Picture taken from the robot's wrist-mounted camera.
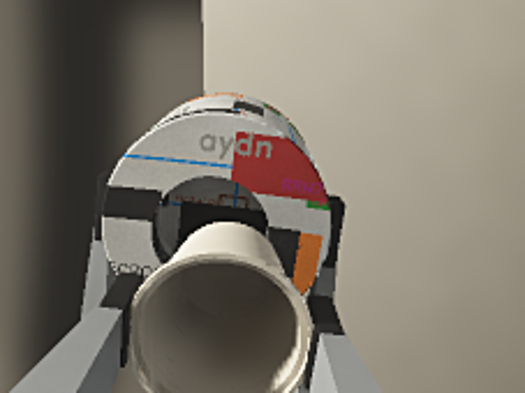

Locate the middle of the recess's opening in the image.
(209, 234)
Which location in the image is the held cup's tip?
(227, 271)
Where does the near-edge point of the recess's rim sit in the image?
(219, 176)
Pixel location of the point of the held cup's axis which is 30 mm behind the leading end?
(221, 323)
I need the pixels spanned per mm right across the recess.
3.8
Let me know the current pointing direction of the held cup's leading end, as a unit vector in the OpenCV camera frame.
[0.01, -0.46, 0.89]
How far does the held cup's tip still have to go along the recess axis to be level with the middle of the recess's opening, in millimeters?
12.4 mm
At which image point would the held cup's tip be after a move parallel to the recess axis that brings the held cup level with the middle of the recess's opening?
(229, 255)
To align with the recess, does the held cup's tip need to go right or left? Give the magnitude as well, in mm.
Left, 6.1 mm
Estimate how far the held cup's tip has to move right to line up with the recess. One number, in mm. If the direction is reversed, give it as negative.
-6.1
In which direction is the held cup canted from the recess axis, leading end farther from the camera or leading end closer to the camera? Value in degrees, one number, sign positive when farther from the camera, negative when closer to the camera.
0
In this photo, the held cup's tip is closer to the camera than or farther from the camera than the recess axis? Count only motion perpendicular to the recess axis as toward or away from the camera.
Farther
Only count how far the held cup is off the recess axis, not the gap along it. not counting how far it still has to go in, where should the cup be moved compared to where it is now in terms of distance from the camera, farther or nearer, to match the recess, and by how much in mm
nearer, 5.0 mm
